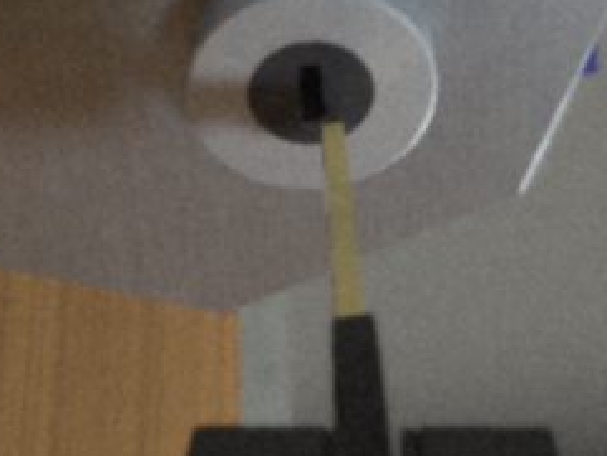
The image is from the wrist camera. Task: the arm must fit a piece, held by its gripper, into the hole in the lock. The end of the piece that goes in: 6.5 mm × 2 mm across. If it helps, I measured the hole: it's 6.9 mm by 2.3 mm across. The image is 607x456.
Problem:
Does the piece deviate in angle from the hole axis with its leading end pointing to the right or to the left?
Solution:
Left

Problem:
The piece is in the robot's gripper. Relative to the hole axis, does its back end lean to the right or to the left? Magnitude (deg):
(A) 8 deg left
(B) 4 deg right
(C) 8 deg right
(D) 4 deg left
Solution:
B

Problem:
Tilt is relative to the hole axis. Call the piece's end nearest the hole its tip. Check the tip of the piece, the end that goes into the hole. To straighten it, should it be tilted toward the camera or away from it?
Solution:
Away from it

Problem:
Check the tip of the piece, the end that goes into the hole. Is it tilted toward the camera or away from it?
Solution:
Toward the camera

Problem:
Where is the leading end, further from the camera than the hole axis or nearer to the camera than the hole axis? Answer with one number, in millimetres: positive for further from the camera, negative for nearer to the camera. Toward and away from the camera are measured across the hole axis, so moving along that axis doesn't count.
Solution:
2

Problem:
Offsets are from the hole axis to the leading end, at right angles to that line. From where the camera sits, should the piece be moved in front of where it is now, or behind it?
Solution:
in front

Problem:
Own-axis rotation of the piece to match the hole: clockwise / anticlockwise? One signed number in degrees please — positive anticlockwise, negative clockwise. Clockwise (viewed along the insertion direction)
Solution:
3

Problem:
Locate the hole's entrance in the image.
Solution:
(311, 93)

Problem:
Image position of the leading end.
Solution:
(330, 124)

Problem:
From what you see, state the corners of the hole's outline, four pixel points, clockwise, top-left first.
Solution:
(296, 66), (320, 64), (325, 120), (302, 122)

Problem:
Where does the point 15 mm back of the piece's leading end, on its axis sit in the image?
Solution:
(344, 274)

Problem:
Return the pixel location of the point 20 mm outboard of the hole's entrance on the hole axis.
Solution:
(309, 292)

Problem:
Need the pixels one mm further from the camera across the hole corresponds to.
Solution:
8.3

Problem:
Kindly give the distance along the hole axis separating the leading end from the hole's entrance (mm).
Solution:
1 mm

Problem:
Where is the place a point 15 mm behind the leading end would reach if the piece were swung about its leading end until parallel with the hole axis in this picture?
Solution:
(332, 271)

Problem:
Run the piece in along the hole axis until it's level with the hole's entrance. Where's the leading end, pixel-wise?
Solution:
(330, 112)
